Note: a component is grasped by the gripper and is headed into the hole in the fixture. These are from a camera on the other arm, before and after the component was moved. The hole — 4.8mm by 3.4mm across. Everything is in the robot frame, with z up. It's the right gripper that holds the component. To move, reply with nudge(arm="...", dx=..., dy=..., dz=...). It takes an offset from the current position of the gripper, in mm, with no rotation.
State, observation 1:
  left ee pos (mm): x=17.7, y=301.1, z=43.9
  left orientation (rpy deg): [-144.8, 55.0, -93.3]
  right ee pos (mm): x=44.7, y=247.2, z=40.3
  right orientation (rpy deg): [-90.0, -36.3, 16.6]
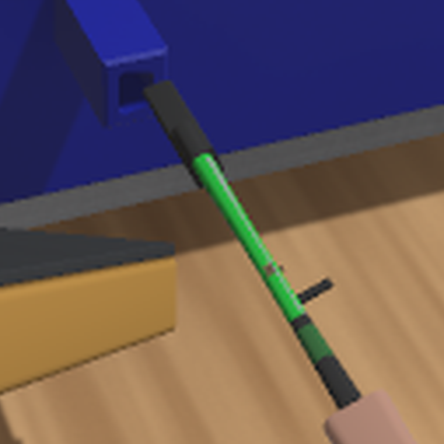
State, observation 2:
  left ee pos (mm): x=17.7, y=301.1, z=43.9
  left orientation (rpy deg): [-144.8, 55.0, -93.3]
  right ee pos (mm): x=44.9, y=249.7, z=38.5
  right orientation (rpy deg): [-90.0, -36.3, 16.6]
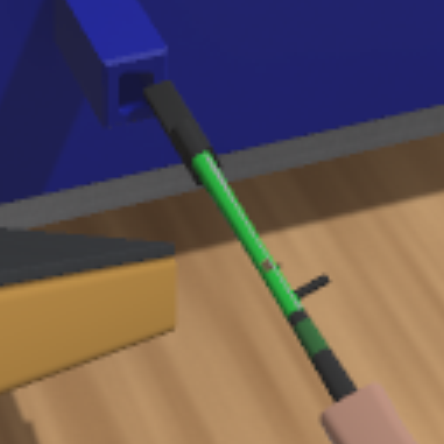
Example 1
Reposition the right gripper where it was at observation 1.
nudge(arm="right", dx=-0.2, dy=-2.5, dz=1.8)
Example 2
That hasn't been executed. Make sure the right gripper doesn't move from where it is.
nudge(arm="right", dx=0.0, dy=0.0, dz=0.0)
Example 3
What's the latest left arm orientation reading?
[-144.8, 55.0, -93.3]
